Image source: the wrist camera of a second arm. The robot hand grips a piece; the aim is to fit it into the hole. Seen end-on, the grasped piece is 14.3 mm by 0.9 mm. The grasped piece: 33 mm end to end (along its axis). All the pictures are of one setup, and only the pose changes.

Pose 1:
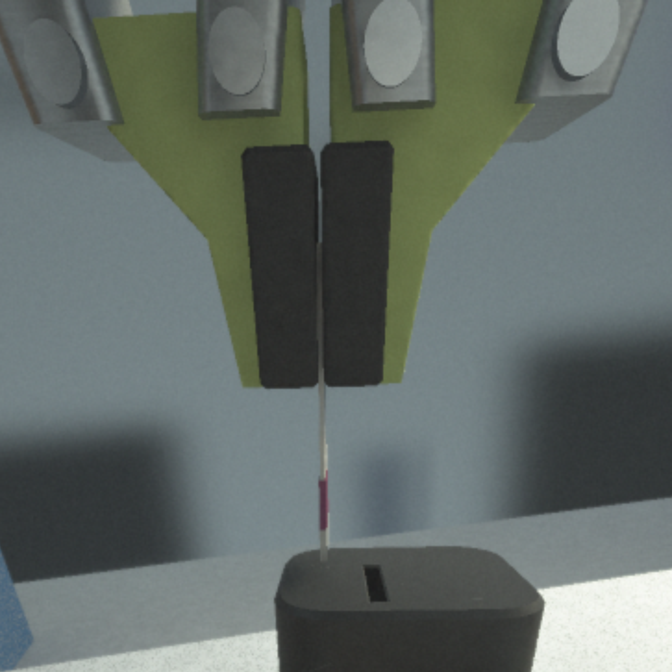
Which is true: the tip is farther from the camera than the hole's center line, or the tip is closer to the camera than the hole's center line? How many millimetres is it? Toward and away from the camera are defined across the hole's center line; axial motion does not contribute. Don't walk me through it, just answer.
Farther, 6.7 mm
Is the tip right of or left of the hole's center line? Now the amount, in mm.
Left, 7.0 mm
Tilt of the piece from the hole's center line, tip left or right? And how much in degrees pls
0°
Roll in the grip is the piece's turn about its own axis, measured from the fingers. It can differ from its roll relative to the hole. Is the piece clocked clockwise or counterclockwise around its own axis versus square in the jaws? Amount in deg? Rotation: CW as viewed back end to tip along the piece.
0°
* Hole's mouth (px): (374, 581)
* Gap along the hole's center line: 2.8 mm

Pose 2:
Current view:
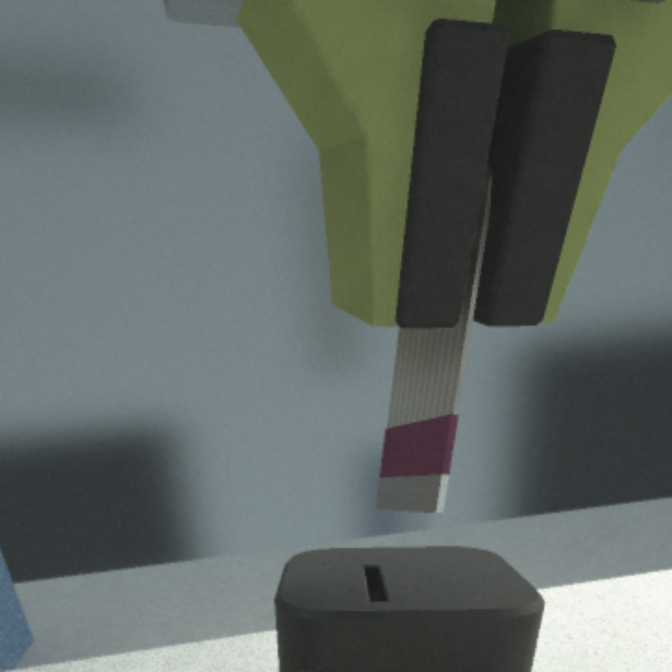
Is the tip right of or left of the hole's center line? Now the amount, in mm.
Right, 3.6 mm
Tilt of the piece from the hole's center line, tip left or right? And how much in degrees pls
Left, 5°
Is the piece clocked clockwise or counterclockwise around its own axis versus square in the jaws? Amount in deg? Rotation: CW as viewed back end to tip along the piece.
Counterclockwise, 9°
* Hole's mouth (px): (374, 581)
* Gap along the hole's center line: 9.1 mm

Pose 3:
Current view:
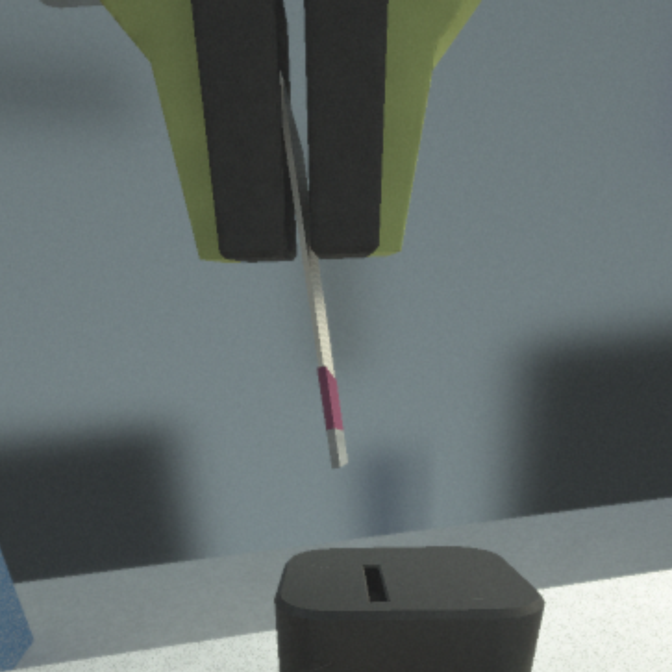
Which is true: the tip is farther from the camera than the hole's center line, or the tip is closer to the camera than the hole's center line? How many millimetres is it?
Farther, 2.2 mm
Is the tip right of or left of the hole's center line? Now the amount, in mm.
Left, 4.6 mm
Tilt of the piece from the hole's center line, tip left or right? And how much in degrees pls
Right, 9°
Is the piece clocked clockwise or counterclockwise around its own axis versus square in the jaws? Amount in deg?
Clockwise, 5°
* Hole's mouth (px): (374, 581)
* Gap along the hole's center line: 14.2 mm

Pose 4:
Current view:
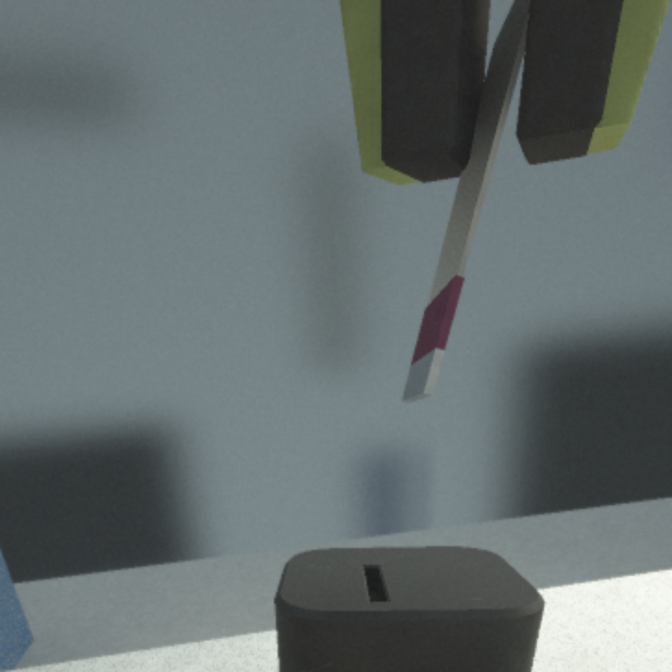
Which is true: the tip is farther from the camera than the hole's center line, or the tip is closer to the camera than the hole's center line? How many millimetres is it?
Farther, 1.9 mm
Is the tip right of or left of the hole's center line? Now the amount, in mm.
Right, 4.0 mm
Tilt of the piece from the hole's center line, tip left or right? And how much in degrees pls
Left, 13°
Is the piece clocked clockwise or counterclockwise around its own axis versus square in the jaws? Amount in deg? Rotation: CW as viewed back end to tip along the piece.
Counterclockwise, 22°
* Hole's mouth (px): (374, 581)
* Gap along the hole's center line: 21.3 mm

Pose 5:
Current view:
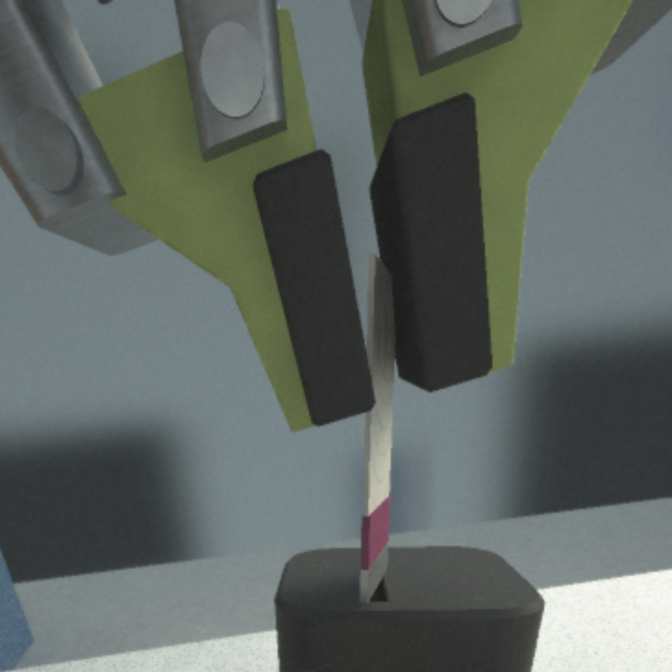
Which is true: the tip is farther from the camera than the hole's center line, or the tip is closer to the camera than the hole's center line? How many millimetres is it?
Closer, 1.7 mm
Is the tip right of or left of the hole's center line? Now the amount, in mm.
0.0 mm
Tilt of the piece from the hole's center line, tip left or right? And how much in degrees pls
0°
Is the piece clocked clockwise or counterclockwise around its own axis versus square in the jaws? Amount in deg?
Clockwise, 15°
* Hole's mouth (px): (374, 581)
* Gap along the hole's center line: 0.2 mm

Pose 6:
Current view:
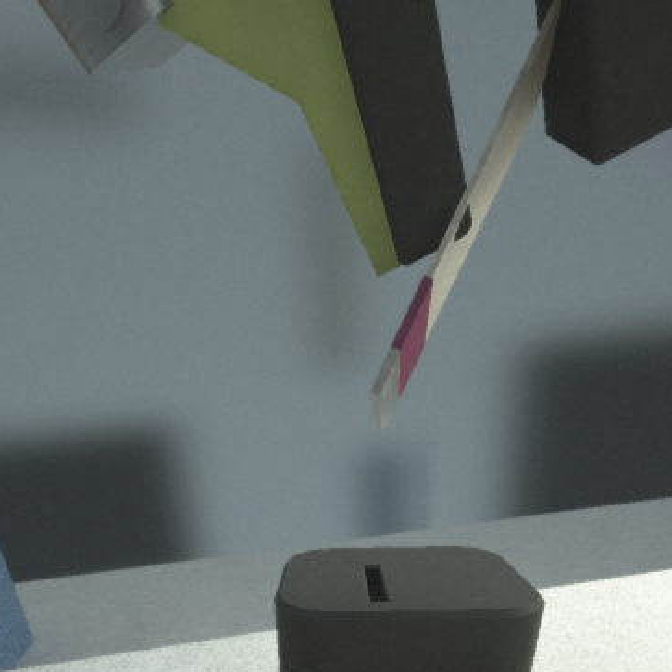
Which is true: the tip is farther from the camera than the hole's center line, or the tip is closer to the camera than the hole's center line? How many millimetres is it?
Closer, 6.2 mm
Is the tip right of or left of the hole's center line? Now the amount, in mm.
Left, 0.3 mm
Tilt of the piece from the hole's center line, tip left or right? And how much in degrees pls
Left, 26°
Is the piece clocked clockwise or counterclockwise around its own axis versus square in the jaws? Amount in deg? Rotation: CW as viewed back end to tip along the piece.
Counterclockwise, 14°
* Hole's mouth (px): (374, 581)
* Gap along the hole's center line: 19.9 mm

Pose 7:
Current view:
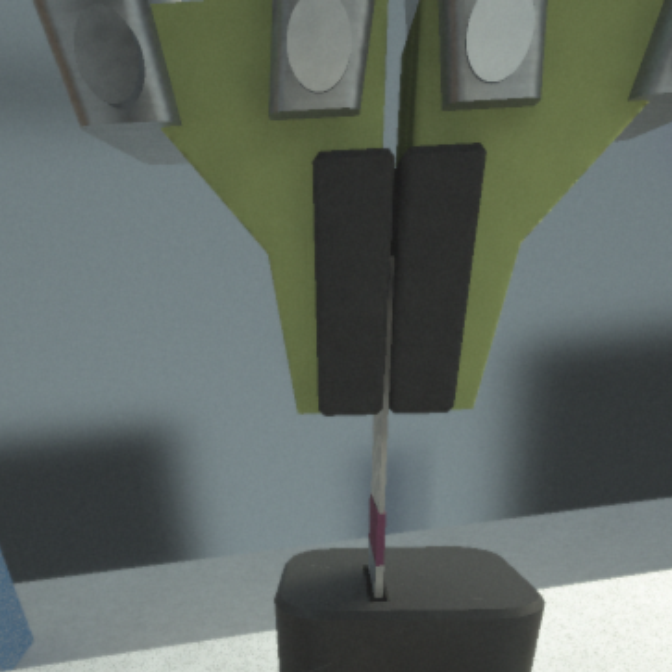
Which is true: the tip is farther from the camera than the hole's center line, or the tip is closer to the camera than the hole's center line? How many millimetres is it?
0.0 mm
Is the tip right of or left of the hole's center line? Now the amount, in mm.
0.0 mm
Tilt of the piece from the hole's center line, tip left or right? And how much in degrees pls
0°
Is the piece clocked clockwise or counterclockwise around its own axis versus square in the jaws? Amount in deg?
0°
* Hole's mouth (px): (374, 581)
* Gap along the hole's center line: 0.2 mm

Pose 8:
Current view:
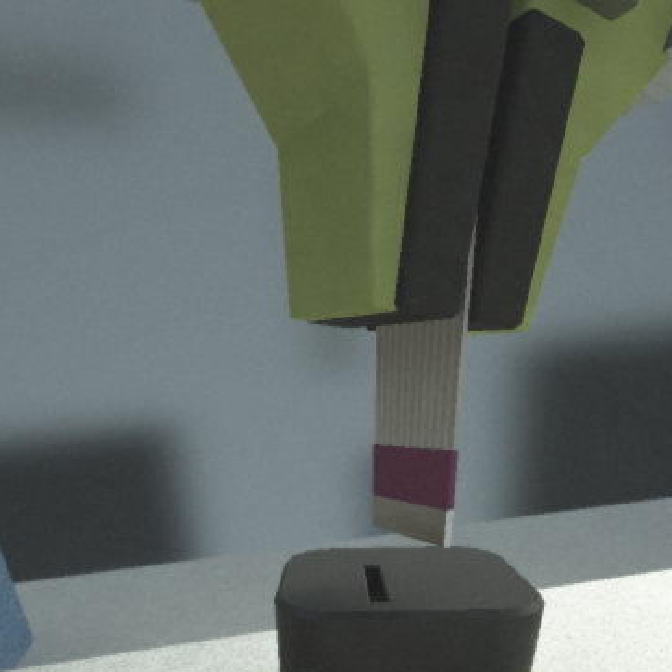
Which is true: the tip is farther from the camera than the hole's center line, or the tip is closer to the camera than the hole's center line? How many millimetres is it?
Closer, 2.0 mm
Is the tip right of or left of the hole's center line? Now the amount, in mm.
Right, 4.0 mm
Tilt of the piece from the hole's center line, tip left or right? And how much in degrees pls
Right, 1°
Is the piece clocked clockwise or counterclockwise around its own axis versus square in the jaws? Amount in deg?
0°
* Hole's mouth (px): (374, 581)
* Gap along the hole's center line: 6.6 mm
